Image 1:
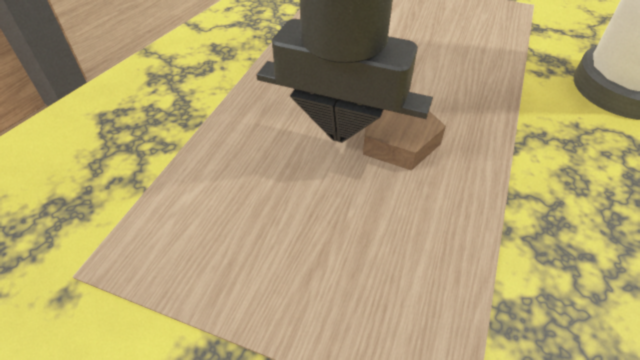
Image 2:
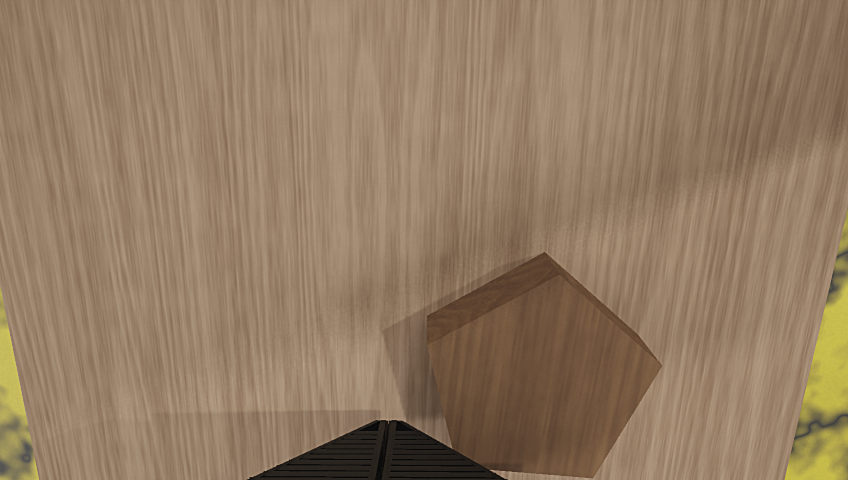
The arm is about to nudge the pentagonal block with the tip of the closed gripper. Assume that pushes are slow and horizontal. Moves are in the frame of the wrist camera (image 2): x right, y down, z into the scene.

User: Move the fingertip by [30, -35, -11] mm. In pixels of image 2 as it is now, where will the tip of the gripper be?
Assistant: [493, 325]

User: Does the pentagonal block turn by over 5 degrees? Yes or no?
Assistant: Yes
